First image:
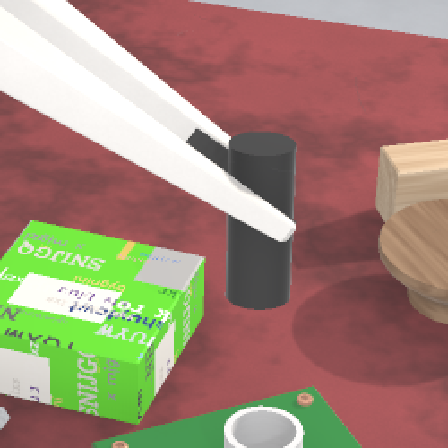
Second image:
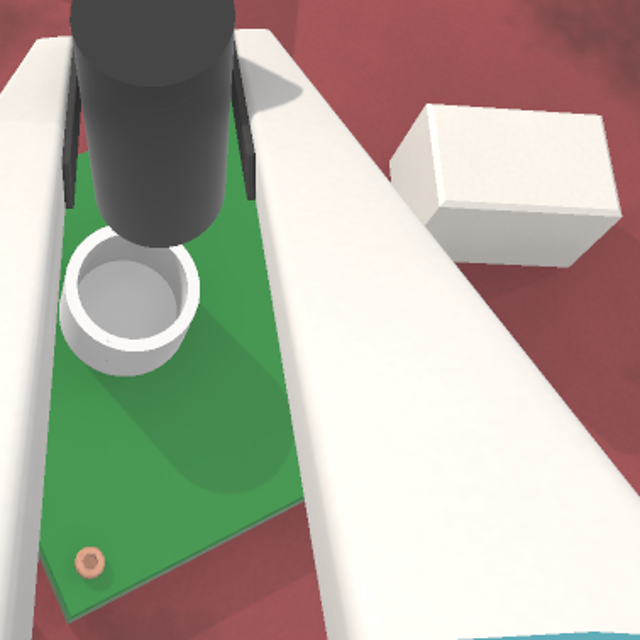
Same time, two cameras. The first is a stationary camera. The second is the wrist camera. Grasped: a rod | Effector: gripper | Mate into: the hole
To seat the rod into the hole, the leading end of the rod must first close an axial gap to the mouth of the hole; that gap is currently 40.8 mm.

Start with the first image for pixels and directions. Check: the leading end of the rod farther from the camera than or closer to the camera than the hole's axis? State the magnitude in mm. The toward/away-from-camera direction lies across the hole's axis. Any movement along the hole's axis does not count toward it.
1.6 mm farther
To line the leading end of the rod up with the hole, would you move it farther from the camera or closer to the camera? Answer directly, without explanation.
closer
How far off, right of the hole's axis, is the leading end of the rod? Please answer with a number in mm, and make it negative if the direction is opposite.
-3.2
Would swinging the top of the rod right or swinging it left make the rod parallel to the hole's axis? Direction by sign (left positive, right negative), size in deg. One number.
-1
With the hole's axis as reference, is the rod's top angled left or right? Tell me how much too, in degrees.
1° left
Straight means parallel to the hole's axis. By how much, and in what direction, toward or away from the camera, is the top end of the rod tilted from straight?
9° away from the camera
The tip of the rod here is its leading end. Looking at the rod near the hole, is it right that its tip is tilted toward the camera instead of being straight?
Yes
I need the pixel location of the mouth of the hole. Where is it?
(263, 430)
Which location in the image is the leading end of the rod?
(257, 295)
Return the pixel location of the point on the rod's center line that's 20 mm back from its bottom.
(260, 220)
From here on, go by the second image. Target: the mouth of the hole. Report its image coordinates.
(132, 285)
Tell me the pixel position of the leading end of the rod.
(159, 187)
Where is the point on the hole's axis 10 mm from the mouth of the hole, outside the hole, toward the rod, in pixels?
(141, 259)
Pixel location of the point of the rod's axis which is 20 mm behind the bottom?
(156, 109)
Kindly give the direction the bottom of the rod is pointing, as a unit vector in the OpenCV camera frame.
[-0.01, 0.51, 0.86]
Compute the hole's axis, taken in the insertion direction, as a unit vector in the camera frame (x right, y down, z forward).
[-0.17, 0.51, 0.84]
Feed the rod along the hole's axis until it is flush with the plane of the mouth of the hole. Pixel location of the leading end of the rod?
(121, 305)
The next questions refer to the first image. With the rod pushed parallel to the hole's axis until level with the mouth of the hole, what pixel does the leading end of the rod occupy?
(251, 426)
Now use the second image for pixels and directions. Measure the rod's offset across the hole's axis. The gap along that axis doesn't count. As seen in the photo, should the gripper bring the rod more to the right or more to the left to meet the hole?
It should bring it more to the right.
